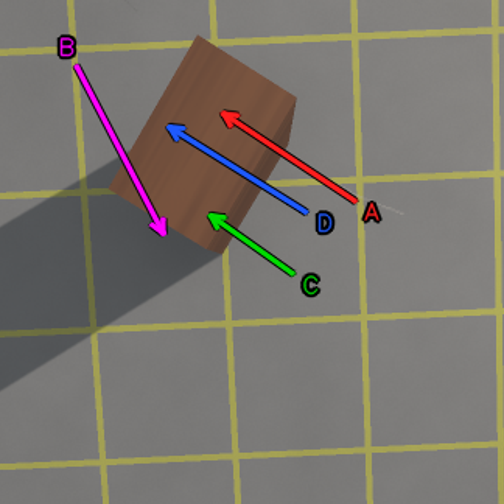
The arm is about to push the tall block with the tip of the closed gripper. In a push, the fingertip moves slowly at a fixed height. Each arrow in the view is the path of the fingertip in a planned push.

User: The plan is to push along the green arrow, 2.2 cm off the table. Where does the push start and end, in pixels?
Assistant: From [292, 273] to [210, 215]

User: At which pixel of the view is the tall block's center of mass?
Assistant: [212, 163]

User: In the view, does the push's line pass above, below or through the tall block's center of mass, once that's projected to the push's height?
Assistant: Below it

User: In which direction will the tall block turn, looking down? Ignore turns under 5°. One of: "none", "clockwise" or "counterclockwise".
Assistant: clockwise
